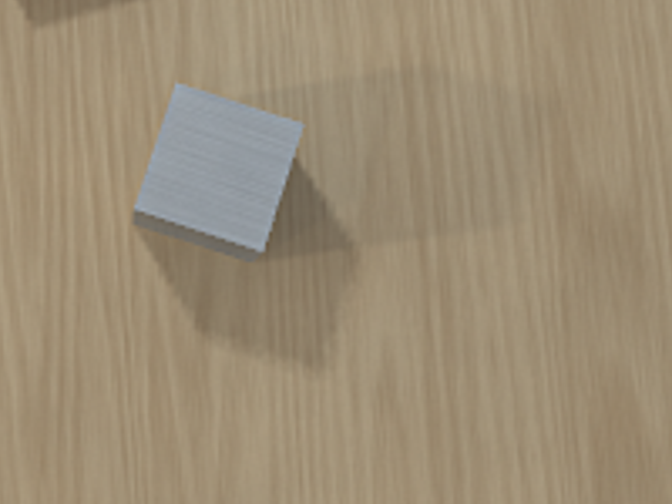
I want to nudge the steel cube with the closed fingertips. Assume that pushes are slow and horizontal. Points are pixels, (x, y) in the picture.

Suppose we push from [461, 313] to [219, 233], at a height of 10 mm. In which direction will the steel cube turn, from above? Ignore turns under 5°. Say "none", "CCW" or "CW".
CW
